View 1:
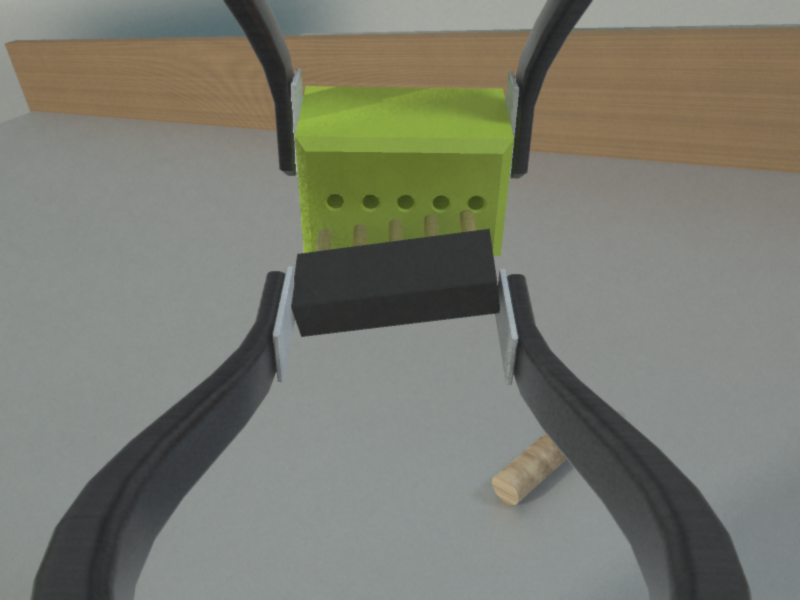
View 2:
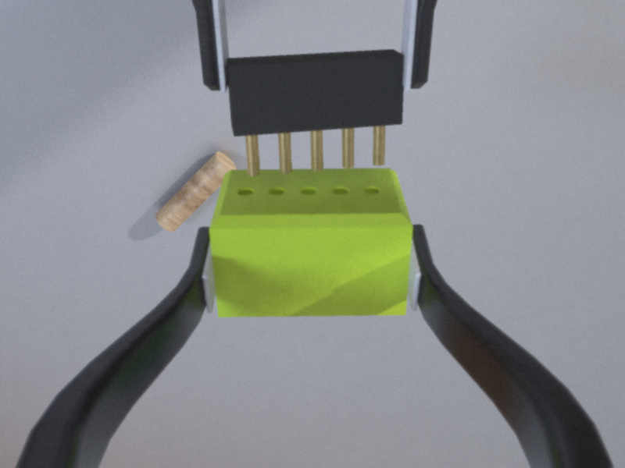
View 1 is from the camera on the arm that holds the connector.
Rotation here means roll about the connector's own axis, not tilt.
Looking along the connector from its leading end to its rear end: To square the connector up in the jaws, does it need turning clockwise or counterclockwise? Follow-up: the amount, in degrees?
counterclockwise, 10 degrees
